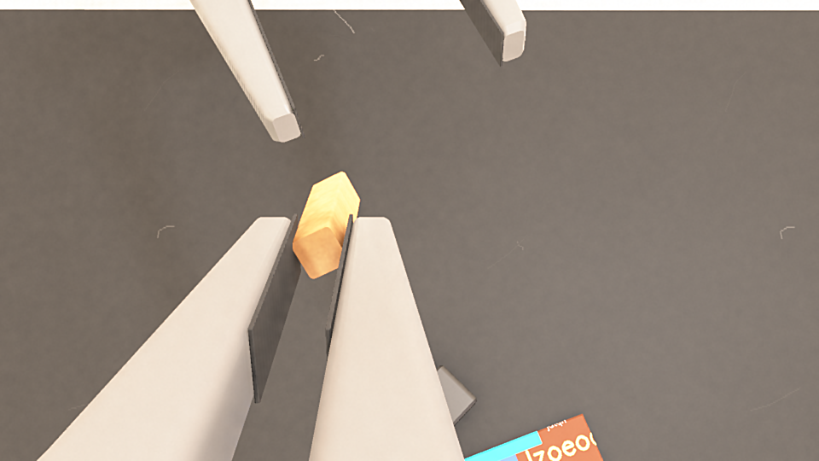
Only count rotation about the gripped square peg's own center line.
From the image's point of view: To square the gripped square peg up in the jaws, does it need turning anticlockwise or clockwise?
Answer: Clockwise
